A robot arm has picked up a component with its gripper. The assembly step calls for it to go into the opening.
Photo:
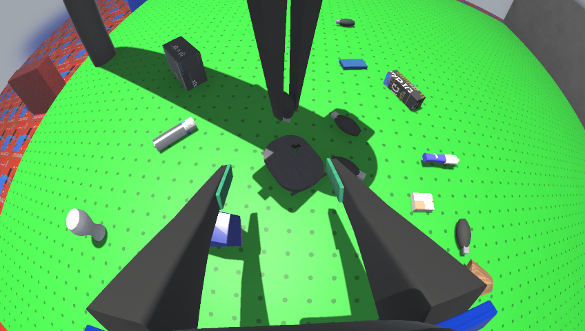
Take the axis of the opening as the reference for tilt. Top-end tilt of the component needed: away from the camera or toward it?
The top end needs tilting 7.1° away from the camera.

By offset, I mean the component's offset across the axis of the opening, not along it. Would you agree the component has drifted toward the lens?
No

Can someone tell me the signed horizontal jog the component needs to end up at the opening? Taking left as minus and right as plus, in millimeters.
+9.6 mm

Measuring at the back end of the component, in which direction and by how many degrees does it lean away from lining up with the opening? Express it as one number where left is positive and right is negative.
+8.4°

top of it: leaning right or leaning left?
left
